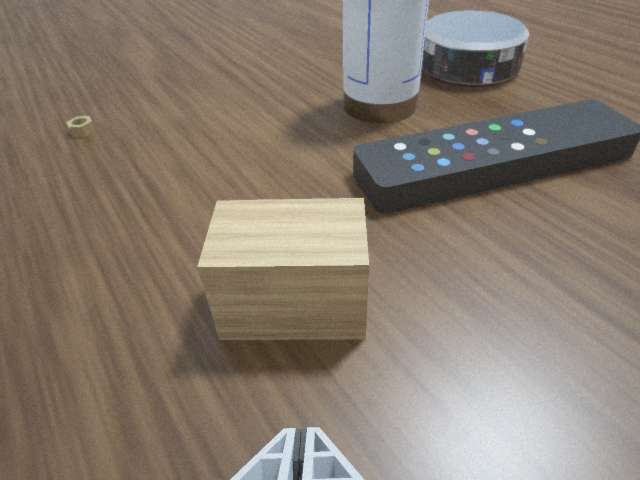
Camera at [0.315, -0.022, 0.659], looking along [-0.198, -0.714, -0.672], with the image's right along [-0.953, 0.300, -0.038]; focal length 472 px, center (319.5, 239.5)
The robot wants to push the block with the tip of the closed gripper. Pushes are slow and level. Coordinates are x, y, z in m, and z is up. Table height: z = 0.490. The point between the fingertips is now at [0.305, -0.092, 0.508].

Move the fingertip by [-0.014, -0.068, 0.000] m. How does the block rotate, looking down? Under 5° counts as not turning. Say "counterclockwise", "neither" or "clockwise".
neither

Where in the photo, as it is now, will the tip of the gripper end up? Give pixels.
[291, 282]

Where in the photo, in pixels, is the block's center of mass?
[291, 269]

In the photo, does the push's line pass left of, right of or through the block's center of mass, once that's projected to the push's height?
Through it
